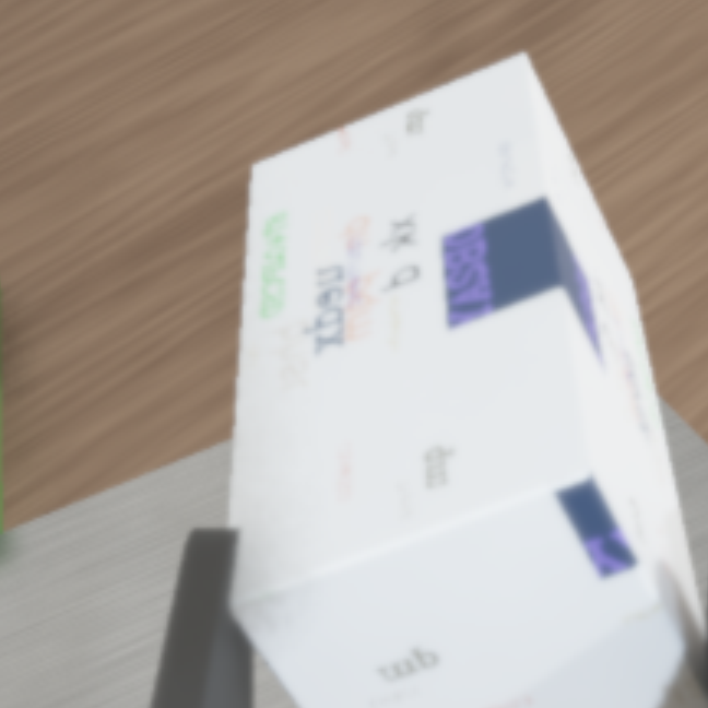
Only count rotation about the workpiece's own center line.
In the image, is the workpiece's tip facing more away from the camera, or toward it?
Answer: Away
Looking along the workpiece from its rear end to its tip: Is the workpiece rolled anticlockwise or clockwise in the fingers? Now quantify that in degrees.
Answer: 23° anticlockwise
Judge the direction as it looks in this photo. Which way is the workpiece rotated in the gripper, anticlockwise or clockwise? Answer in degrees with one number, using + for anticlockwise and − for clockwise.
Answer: 23
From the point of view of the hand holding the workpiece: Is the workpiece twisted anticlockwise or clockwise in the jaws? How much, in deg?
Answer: 23° anticlockwise
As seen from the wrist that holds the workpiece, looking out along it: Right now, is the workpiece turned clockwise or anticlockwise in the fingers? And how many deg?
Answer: 23° anticlockwise
